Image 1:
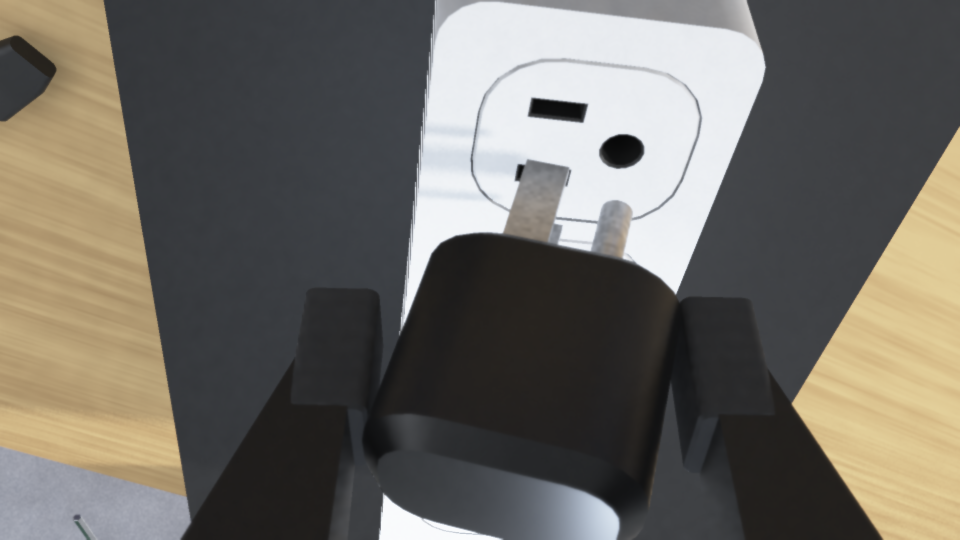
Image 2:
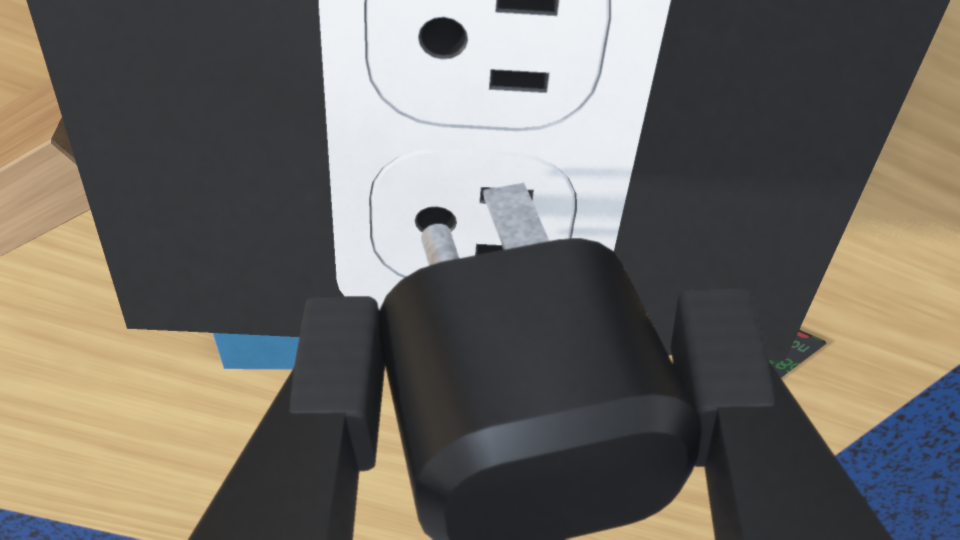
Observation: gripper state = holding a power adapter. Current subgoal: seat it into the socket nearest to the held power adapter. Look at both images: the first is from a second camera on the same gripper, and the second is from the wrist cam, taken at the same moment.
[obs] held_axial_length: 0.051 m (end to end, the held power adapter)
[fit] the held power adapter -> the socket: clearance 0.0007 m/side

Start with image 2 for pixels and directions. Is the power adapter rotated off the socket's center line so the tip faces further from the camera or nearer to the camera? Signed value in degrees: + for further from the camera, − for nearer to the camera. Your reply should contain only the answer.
5
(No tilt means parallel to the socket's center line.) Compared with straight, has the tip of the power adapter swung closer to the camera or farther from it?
farther
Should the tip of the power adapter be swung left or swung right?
It should be swung right.
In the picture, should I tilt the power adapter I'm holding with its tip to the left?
No
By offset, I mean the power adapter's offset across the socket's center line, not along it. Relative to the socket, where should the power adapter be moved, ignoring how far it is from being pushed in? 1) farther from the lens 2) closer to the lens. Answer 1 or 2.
1
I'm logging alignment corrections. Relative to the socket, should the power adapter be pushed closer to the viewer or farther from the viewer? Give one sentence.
It should be pushed farther from the viewer.
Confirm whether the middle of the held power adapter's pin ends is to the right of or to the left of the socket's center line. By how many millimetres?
0 mm
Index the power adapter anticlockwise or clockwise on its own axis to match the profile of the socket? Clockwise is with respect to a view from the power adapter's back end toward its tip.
clockwise
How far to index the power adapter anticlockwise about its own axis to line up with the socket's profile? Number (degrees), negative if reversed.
-6
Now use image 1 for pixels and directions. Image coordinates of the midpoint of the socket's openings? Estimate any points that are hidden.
[583, 147]
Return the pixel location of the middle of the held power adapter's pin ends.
[579, 201]
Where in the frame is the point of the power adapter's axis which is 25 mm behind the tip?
[543, 332]
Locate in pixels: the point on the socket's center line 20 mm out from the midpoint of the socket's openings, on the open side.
[591, 241]
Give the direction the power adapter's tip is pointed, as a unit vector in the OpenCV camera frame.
[0.26, -0.75, 0.61]
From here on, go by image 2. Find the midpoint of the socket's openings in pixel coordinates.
[471, 223]
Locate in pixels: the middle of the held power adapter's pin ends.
[472, 227]
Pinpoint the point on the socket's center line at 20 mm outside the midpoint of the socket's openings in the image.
[469, 317]
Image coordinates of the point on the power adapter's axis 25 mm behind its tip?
[512, 340]
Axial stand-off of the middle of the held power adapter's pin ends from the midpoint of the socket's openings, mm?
6 mm
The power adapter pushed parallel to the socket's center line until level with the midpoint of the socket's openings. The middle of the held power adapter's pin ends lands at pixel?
[473, 199]
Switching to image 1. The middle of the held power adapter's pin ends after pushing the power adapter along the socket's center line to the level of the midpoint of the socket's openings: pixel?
[576, 173]
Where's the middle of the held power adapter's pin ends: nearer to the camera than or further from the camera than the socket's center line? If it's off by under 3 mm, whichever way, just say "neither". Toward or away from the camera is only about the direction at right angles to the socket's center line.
further
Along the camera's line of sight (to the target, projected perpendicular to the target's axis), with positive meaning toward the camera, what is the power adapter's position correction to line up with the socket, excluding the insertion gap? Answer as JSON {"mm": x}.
{"mm": 5}
